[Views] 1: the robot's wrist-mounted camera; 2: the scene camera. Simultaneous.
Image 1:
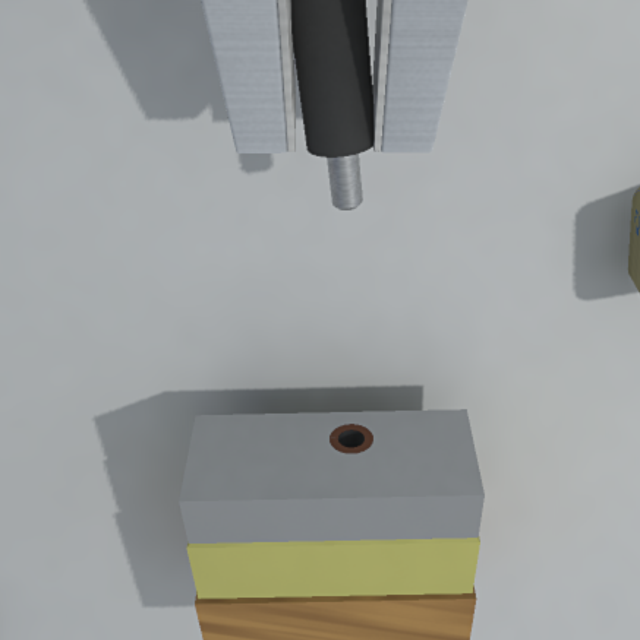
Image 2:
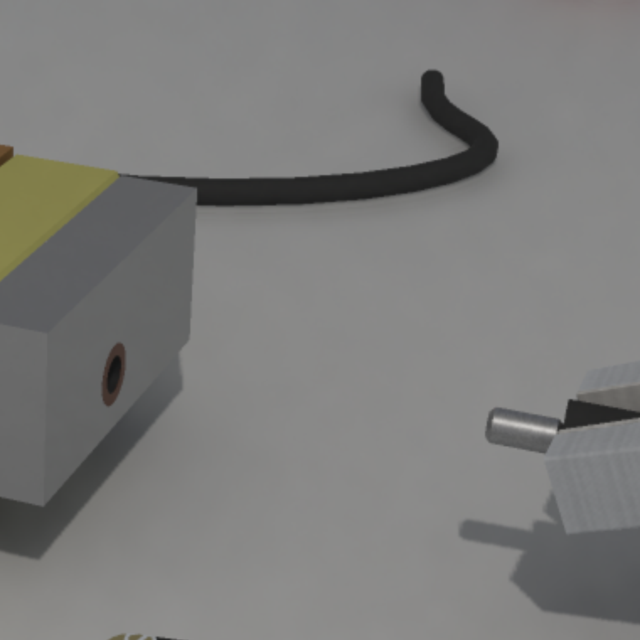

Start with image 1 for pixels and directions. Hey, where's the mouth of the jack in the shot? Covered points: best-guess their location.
(351, 438)
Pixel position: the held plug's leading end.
(348, 206)
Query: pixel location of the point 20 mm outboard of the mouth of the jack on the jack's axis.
(350, 370)
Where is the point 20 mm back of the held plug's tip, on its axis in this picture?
(335, 88)
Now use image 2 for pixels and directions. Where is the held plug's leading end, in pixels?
(487, 423)
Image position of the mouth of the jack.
(113, 374)
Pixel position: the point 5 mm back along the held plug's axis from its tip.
(521, 430)
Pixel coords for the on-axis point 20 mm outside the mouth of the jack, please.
(233, 398)
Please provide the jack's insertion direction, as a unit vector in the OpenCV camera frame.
[-0.93, -0.17, 0.34]
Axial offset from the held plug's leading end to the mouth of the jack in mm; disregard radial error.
60 mm
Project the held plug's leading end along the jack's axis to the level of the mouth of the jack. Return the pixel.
(115, 350)
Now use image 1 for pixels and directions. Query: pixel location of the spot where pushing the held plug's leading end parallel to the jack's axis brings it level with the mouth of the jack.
(351, 450)
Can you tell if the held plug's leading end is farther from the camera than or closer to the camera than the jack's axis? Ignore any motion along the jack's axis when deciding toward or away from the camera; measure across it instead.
closer
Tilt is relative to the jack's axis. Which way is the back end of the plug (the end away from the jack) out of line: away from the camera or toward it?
Away from the camera
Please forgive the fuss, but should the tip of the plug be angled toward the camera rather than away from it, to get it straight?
No
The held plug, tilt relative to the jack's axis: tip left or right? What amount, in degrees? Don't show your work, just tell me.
5° right
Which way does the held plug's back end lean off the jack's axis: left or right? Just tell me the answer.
left
